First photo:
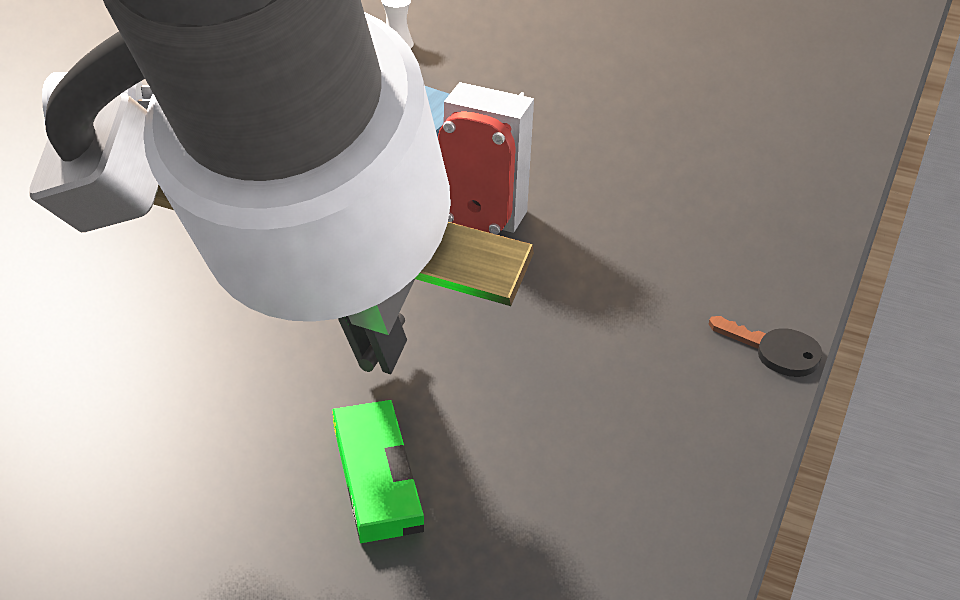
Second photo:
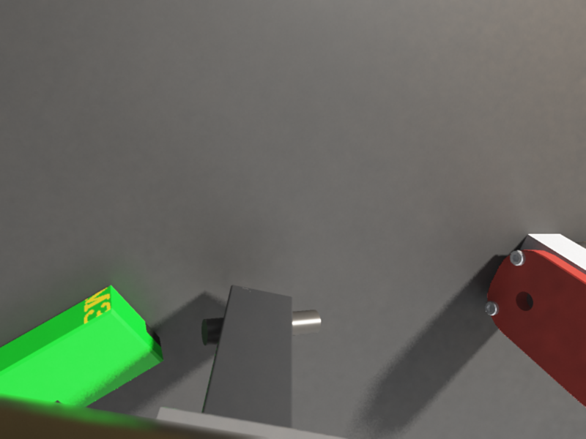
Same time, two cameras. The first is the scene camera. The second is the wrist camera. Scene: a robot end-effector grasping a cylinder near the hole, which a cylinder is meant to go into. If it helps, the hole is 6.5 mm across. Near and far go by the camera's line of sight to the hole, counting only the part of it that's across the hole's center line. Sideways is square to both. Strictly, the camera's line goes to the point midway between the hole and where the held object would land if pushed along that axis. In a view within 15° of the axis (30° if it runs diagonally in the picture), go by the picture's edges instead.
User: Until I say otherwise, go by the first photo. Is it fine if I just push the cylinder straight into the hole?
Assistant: Yes. It's lined up and straight, so push it straight in.
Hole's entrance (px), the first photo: x=474, y=206
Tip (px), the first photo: x=398, y=318
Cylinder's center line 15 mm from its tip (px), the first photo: x=381, y=342
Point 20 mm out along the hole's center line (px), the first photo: x=456, y=232
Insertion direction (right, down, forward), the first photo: [0.36, -0.58, 0.73]
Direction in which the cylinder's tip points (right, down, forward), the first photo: [0.36, -0.58, 0.73]
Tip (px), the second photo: x=315, y=321
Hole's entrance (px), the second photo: x=524, y=301
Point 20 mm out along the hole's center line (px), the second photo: x=481, y=305
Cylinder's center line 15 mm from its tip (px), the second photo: x=260, y=326
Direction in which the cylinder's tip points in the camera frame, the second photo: [0.91, 0.01, 0.43]
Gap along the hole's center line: 79.8 mm
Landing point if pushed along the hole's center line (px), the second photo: x=524, y=300
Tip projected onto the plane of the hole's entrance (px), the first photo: x=474, y=206
